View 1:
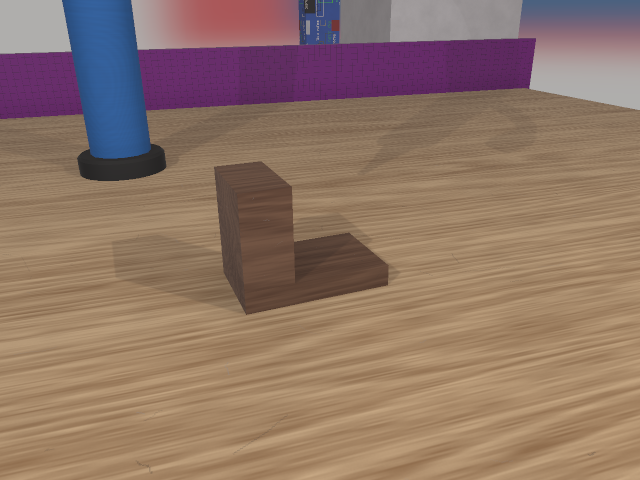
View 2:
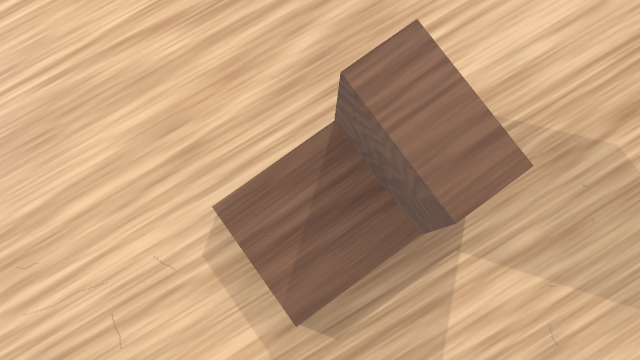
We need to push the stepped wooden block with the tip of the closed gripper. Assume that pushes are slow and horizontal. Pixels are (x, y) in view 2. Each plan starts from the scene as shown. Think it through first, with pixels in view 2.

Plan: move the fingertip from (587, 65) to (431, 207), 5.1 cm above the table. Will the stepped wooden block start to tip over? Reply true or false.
Center of mass: (385, 167)
The push is 5.1 cm up, and the edge of the base is 6.5 cm past the center of mass.
Tipping takes table friction over about 1.3, and most tables have less.
Answer: false

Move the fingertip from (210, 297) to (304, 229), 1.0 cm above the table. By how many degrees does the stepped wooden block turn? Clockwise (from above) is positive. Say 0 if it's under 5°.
Center of mass: (385, 167)
The line of the push goes through the center of mass.
That leaves almost no lever to turn it.
Answer: 0
